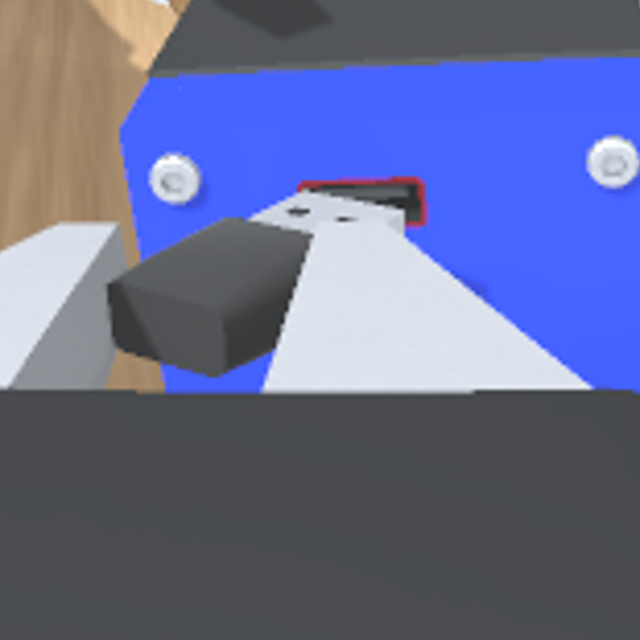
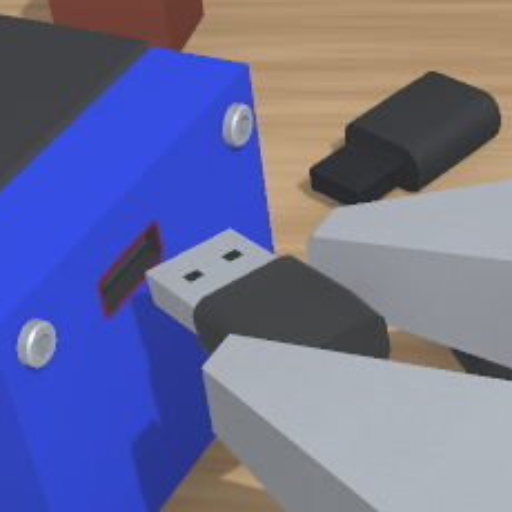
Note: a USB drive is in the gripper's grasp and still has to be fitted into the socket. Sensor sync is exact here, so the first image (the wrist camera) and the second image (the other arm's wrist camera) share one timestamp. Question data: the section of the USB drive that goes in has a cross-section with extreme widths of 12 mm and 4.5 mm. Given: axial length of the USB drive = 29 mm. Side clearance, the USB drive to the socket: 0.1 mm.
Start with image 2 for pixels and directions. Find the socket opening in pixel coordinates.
[131, 269]
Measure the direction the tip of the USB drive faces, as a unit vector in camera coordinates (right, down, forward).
[-0.54, -0.46, 0.70]
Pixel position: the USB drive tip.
[192, 265]
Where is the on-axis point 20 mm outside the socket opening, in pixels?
[277, 306]
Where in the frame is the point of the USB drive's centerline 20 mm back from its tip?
[287, 329]
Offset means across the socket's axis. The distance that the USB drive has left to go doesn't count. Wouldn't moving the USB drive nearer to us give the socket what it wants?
No
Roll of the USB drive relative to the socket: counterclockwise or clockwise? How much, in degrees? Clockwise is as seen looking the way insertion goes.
clockwise, 1 degree
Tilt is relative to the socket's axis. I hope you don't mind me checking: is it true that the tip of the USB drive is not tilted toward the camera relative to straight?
Yes
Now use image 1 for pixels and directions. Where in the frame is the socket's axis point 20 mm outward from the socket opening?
[343, 302]
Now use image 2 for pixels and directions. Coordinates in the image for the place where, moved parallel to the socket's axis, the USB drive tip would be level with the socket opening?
[128, 249]
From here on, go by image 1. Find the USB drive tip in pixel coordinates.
[353, 220]
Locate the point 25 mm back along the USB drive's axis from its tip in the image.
[195, 310]
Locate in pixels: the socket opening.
[362, 204]
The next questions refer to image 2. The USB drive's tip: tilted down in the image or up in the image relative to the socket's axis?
up
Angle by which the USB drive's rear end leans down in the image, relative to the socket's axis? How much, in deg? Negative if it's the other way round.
+12
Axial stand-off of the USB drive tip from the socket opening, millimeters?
9.0 mm
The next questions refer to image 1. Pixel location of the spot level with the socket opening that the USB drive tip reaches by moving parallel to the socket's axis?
[361, 180]
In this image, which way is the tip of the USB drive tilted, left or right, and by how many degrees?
Right, 28 degrees
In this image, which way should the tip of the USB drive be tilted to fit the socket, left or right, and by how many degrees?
Left, 28 degrees
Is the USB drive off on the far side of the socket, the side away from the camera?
No
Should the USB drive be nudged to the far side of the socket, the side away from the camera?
Yes
